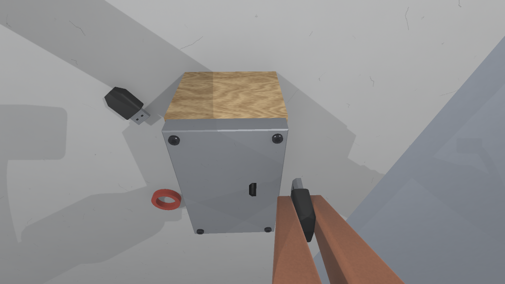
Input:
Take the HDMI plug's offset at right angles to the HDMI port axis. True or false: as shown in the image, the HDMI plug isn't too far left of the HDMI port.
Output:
True
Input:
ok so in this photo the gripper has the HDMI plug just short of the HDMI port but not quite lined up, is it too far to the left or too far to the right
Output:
too far to the right
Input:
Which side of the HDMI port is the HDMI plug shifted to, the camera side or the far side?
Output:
The camera side, 10 mm.
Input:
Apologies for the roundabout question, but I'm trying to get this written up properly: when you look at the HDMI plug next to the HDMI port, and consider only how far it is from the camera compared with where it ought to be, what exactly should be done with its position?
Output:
Move it farther from the camera
